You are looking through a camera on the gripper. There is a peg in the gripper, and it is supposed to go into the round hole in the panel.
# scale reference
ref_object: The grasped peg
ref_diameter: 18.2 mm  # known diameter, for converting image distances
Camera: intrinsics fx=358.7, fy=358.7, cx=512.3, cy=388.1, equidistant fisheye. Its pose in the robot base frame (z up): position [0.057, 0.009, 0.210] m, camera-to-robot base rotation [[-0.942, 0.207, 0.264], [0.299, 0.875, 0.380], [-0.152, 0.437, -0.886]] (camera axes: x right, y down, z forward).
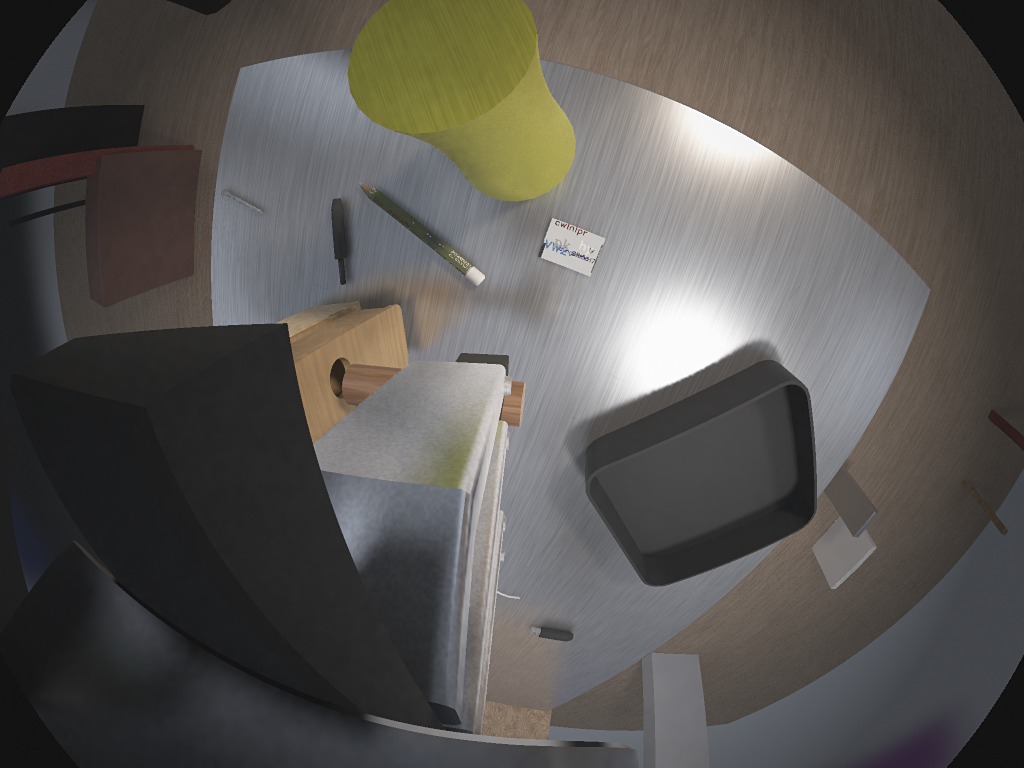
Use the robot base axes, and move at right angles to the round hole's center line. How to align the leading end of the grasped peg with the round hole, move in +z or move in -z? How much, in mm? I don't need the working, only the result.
8.3 mm -z
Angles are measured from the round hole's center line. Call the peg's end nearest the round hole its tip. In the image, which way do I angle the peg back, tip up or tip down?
Tip down
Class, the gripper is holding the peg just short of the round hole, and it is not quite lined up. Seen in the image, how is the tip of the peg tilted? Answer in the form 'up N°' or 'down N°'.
up 5°
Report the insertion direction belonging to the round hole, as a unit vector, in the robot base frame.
[0.97, -0.25, 0.00]
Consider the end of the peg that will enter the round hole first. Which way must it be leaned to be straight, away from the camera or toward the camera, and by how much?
Away from the camera, 4°
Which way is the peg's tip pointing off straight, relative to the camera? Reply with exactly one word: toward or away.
toward
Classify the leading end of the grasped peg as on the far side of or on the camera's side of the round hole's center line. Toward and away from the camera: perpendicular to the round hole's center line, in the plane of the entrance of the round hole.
camera's side
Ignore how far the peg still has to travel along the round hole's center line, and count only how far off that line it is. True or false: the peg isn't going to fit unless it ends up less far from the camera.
False
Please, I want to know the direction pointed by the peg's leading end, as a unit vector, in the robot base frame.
[0.93, -0.36, 0.03]
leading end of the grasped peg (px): (353, 384)
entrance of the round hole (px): (342, 378)
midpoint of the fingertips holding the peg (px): (484, 392)
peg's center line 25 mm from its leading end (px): (404, 390)
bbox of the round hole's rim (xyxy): [329, 357, 353, 398]
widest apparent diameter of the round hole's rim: 41 px
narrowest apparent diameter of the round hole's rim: 23 px
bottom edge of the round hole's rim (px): (341, 398)
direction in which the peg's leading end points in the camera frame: [-0.99, -0.11, 0.09]
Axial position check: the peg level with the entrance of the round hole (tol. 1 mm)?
no
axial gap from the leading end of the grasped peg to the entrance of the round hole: 11.9 mm
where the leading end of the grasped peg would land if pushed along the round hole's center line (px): (332, 383)
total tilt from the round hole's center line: 6°
